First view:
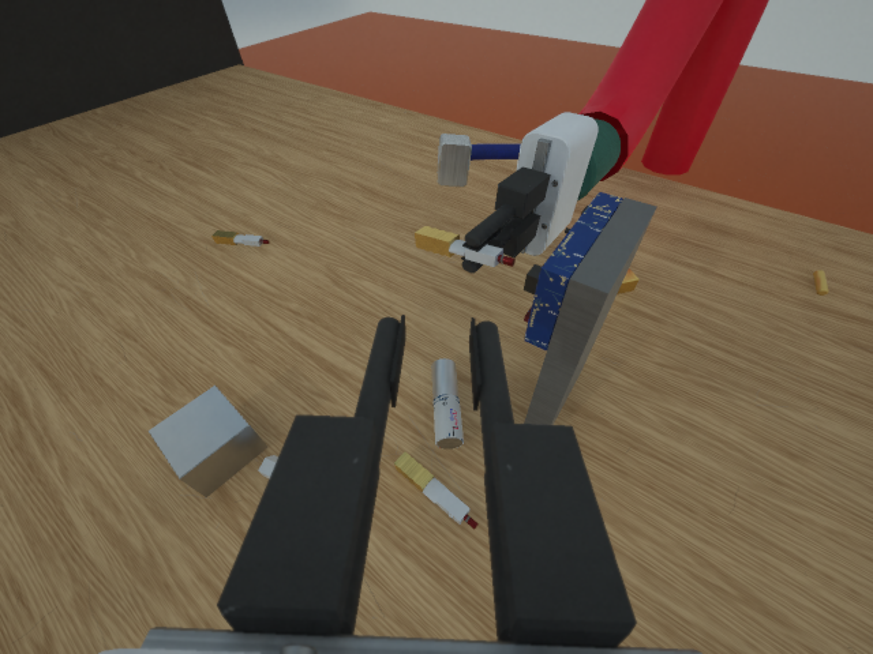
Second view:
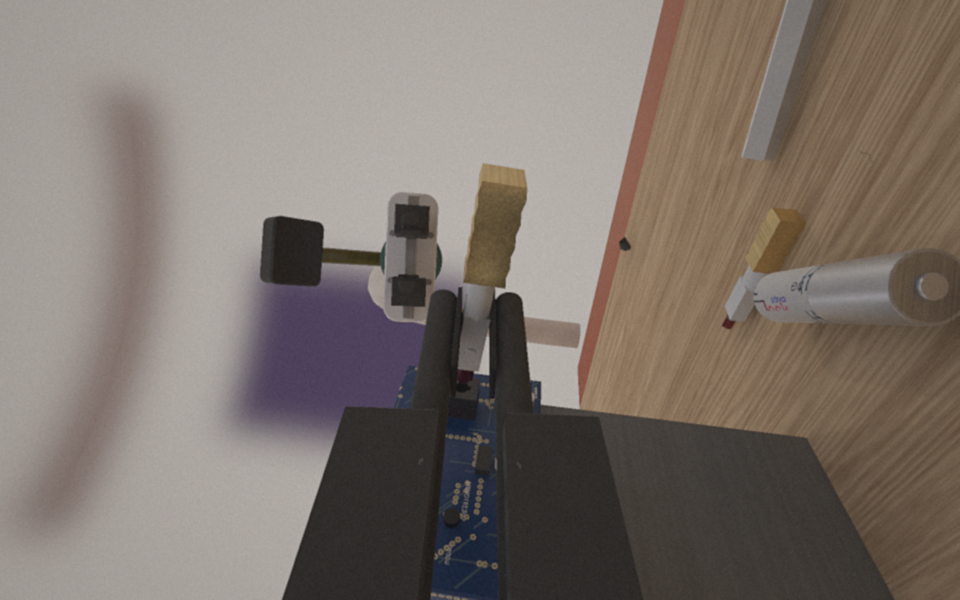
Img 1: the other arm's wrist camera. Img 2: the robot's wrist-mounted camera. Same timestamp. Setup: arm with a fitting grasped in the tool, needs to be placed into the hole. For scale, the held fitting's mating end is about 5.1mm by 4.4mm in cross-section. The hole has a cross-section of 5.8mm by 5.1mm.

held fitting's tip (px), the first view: x=513, y=262
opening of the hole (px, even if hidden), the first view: x=529, y=277
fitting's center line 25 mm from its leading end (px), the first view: x=476, y=252
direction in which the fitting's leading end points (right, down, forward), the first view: [0.82, 0.33, -0.48]
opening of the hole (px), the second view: x=461, y=387
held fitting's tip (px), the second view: x=463, y=378
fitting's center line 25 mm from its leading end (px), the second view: x=475, y=319
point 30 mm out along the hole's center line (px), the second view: x=463, y=321
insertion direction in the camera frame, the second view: [-0.03, 0.81, 0.59]
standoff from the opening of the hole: 13.9 mm
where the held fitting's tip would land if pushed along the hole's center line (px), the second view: x=462, y=407
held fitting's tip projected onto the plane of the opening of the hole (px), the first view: x=535, y=270
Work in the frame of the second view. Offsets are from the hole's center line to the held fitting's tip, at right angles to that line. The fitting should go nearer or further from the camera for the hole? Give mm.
Further, 9.2 mm.
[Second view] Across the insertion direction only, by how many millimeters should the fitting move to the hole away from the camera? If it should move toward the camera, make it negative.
+9.2 mm
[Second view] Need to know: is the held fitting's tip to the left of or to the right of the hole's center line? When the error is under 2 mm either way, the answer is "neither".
neither
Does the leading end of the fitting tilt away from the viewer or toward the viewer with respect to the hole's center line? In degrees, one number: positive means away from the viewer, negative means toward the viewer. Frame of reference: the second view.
1.1
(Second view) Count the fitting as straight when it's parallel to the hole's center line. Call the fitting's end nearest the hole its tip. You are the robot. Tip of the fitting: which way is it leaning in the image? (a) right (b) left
b
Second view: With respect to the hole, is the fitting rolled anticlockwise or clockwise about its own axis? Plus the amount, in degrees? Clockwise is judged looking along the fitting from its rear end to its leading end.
anticlockwise, 6.3°
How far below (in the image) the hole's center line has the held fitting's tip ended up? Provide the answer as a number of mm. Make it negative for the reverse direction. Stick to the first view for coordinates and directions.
-4.7
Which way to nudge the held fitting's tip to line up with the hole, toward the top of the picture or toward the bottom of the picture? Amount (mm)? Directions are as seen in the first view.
down, 4.7 mm
